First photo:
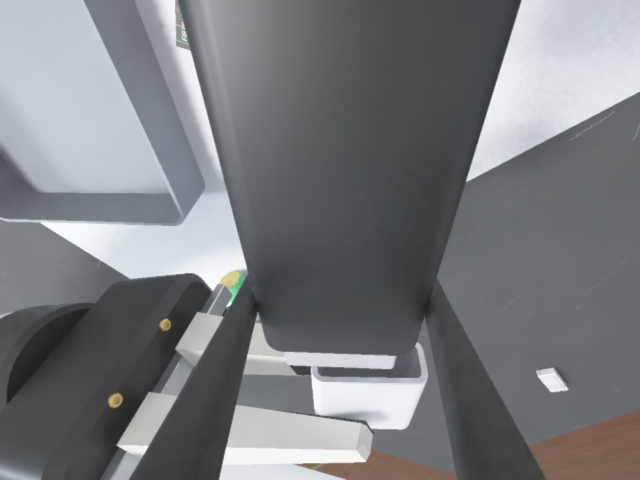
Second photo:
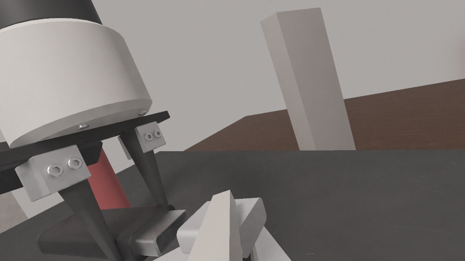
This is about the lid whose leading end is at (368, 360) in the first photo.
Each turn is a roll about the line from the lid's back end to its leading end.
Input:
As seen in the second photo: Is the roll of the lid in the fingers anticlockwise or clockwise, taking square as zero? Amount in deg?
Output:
13° clockwise
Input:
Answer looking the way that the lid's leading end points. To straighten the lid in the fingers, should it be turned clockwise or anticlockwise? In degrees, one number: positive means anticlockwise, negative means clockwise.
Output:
13
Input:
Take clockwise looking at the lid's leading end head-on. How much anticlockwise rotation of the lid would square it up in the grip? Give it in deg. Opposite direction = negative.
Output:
-13
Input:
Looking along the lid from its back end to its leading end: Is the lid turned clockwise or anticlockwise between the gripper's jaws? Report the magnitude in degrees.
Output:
13° clockwise
